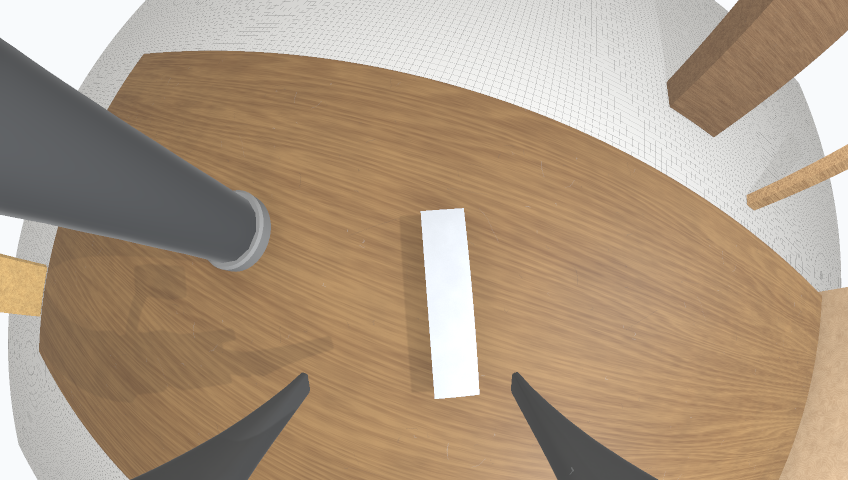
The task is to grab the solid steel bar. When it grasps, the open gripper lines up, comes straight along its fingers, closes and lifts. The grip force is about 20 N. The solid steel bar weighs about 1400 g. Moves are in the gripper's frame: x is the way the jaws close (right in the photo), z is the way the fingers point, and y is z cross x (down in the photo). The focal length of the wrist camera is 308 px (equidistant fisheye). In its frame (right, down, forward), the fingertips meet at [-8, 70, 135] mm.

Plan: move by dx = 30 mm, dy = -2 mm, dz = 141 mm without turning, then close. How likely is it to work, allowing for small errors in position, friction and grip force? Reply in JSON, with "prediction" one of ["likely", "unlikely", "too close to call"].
{"prediction": "likely"}
